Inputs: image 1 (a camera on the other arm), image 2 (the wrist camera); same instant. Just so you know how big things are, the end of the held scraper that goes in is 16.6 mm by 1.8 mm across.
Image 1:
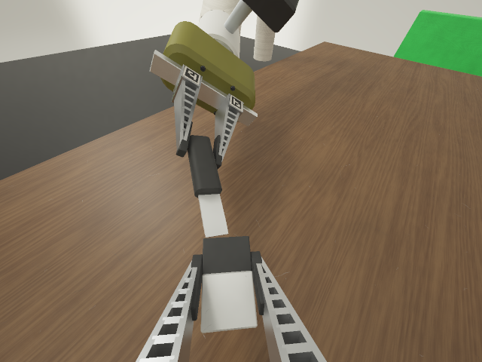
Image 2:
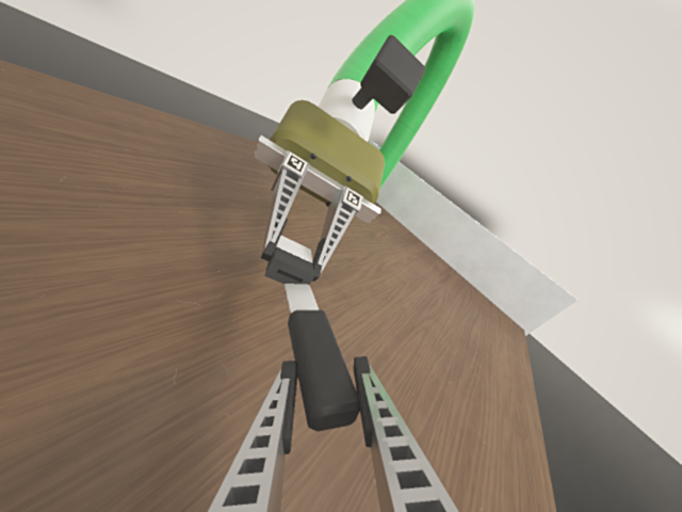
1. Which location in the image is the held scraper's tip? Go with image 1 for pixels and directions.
(217, 235)

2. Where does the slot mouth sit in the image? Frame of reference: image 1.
(226, 239)

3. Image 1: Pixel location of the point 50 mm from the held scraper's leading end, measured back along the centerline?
(205, 175)

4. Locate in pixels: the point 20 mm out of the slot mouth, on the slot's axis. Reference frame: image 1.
(225, 211)

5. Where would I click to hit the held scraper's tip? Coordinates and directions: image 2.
(296, 284)

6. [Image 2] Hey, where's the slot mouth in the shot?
(290, 275)

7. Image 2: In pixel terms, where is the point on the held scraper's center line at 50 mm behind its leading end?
(313, 340)

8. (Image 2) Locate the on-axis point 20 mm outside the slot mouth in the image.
(289, 291)

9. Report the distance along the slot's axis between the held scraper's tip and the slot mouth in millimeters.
3.5 mm

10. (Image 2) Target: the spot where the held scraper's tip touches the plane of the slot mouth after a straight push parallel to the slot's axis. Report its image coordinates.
(296, 282)

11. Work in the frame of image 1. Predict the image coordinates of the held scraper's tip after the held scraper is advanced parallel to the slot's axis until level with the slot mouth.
(217, 241)

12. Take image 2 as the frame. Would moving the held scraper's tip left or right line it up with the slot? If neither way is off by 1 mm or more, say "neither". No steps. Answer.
Left

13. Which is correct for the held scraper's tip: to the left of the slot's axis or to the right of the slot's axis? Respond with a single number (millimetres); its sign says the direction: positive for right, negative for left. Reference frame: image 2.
4.5

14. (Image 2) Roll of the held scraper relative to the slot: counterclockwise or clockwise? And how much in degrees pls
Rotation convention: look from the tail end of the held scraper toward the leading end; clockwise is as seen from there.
Counterclockwise, 16.9°

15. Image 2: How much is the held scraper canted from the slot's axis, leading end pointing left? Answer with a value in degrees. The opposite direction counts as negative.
9.4

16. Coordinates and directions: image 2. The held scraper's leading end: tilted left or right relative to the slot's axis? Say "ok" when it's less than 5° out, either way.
Left

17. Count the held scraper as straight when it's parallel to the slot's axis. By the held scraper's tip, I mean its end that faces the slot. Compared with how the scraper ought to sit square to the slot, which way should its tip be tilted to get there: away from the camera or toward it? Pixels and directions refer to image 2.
Away from the camera

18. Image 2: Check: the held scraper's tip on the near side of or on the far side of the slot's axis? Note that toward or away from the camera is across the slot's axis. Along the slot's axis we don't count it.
Far side

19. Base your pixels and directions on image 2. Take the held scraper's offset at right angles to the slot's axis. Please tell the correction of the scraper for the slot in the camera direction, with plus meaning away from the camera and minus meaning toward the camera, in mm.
-4.5 mm

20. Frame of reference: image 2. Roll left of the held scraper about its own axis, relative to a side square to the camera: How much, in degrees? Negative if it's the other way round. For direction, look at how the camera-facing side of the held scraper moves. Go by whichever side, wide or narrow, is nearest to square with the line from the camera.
-23.2

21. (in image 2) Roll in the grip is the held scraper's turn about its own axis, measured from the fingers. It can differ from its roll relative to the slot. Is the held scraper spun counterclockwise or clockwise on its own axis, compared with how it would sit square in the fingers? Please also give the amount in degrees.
Clockwise, 14.6°

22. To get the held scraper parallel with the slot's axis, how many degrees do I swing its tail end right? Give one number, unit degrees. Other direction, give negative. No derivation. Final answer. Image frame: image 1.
10.6

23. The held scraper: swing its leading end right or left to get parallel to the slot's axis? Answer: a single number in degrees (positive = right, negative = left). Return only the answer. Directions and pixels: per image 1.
-10.6
